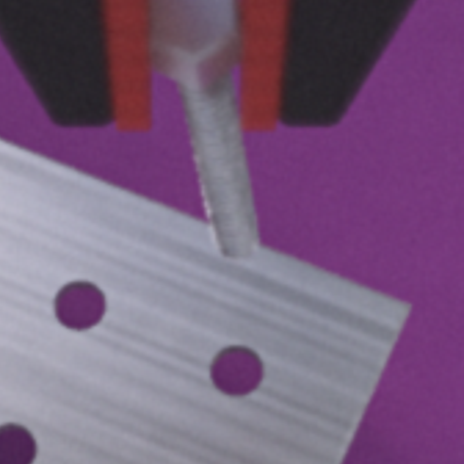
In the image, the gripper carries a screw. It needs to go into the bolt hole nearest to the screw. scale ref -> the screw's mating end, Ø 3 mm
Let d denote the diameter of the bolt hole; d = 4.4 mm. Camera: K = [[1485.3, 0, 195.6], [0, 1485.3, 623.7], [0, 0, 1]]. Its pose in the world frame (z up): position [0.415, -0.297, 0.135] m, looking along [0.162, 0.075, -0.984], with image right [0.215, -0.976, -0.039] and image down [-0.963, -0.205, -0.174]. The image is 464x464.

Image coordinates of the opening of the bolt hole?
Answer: (236, 370)
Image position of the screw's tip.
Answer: (237, 241)
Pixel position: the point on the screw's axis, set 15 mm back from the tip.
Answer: (215, 131)
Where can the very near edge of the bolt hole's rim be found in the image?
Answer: (237, 396)
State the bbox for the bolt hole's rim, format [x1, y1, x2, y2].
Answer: [209, 344, 264, 396]
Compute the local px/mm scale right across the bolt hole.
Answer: 12.5
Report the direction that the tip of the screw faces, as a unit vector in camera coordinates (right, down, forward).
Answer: [0.11, 0.17, 0.98]
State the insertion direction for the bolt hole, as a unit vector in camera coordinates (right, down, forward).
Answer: [0.04, 0.17, 0.98]
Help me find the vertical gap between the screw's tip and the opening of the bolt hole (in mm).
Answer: 19 mm
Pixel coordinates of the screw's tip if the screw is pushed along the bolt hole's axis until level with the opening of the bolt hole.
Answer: (239, 344)
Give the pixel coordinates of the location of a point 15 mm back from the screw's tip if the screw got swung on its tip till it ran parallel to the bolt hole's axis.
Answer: (233, 130)
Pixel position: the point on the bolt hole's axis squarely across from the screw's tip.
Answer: (233, 272)
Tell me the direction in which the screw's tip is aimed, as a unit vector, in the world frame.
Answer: [0.02, -0.07, -1.00]
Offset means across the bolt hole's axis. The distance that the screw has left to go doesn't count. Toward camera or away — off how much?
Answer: 2 mm away from the camera.
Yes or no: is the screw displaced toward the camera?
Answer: No
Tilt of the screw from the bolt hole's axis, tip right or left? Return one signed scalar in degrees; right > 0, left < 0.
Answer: 4
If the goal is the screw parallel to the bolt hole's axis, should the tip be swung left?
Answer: Yes
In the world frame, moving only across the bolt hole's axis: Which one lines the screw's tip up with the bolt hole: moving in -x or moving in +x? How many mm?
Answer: -x, 2 mm
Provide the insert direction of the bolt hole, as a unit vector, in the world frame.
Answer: [0.00, 0.00, -1.00]
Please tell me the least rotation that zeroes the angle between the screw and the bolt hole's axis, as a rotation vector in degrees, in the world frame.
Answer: [4, 1, 0]
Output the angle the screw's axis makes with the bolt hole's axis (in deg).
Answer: 4°
